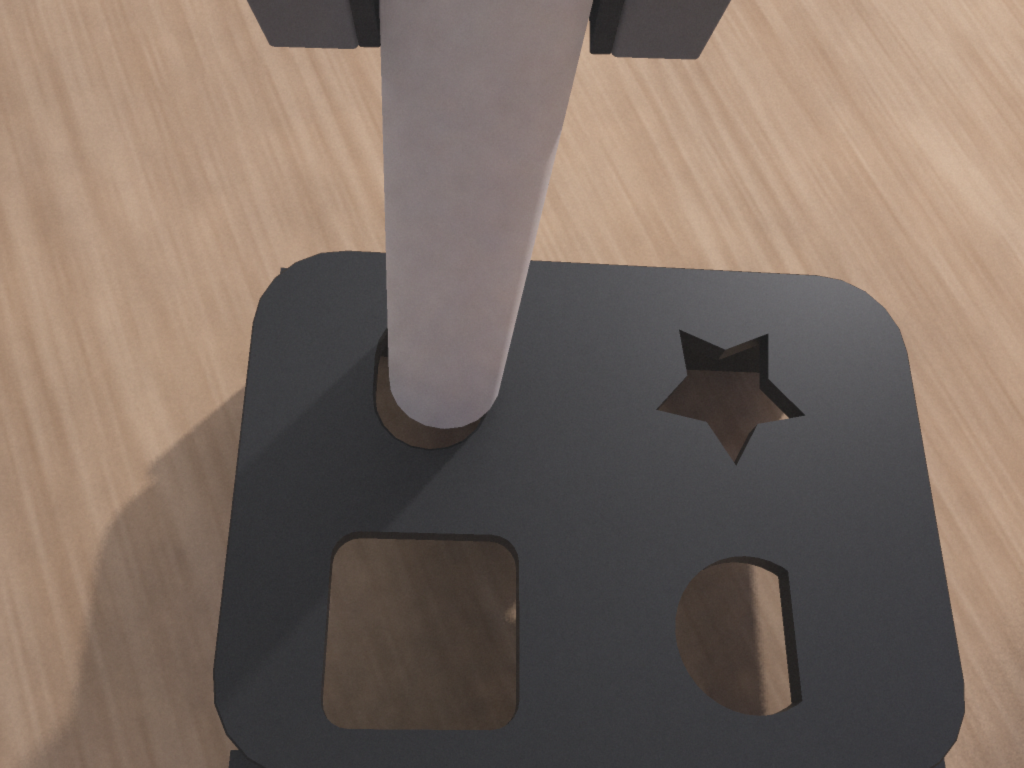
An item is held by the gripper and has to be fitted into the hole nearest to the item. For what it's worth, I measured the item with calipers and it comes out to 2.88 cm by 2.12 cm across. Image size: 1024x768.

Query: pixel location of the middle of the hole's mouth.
(431, 377)
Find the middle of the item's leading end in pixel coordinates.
(445, 360)
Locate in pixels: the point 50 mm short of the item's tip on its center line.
(459, 219)
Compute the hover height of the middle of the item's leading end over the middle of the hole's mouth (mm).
4 mm
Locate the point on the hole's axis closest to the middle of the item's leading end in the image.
(432, 369)
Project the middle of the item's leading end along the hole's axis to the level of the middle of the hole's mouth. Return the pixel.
(444, 368)
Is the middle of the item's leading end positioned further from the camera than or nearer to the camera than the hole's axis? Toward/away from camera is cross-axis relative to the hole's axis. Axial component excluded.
further
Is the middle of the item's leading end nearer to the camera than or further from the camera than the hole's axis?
further
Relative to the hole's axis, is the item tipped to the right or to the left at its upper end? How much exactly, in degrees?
0.0 deg
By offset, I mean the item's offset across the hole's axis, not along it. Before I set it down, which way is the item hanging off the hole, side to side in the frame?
Right
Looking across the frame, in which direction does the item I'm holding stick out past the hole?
To the right.
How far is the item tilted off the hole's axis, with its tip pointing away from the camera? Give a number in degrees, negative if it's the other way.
-0.2
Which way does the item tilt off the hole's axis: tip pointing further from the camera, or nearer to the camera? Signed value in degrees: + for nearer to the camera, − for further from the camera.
0.2
